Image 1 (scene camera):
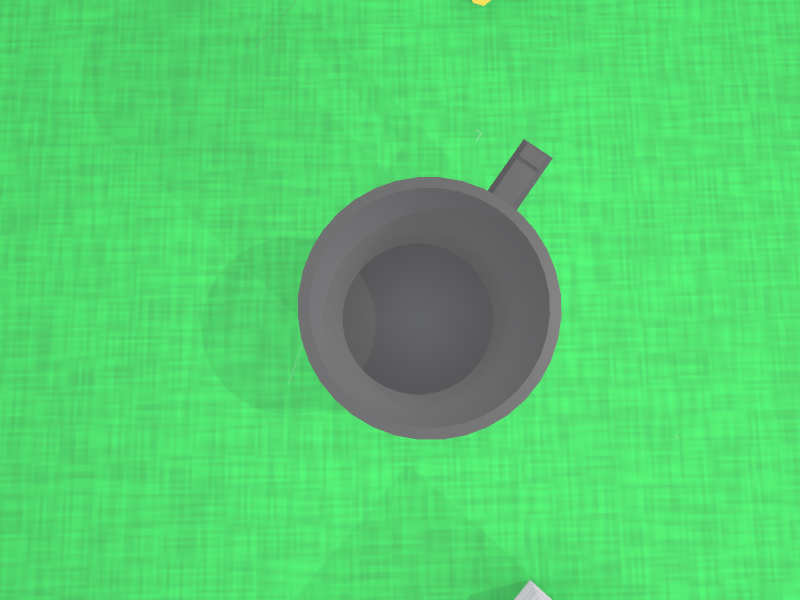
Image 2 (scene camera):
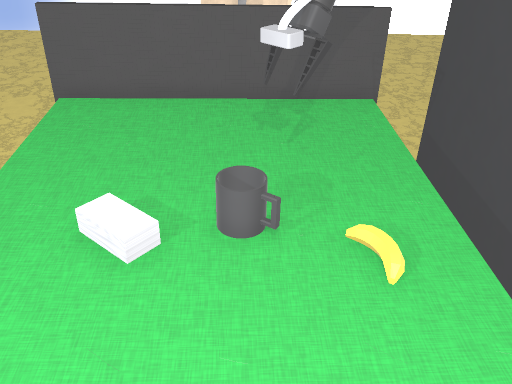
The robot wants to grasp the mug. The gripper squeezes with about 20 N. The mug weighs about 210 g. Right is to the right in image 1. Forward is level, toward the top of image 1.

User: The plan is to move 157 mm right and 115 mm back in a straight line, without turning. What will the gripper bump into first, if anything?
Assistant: Nothing
